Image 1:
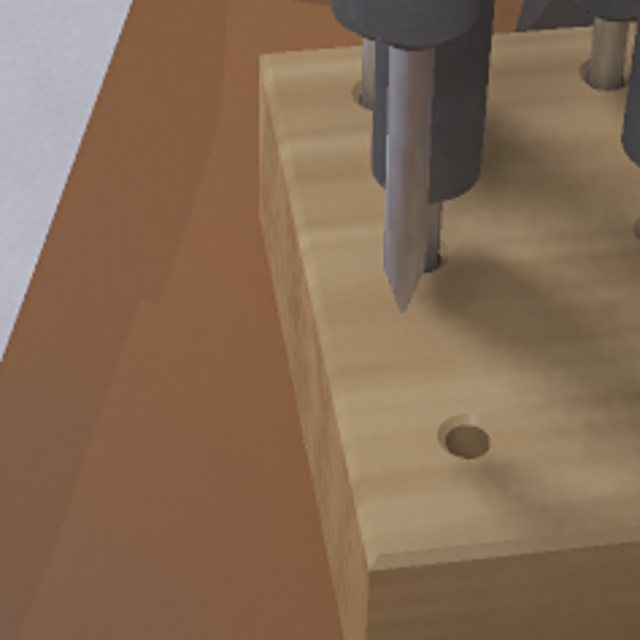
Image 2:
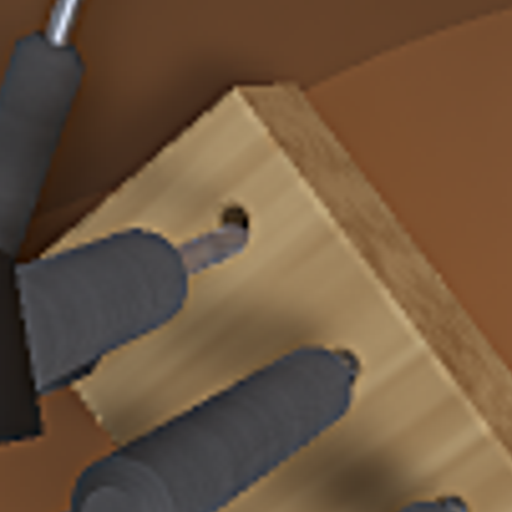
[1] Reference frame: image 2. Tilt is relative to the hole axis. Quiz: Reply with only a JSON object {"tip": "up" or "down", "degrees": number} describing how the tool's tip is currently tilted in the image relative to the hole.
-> {"tip": "up", "degrees": 1.9}

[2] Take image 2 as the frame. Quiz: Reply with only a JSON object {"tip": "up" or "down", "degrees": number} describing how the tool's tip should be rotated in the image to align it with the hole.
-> {"tip": "down", "degrees": 1.9}

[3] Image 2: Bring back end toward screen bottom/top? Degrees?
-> Toward screen top, 1.9°

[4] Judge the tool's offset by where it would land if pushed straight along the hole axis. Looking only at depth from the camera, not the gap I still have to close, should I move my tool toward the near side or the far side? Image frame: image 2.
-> Toward the far side.
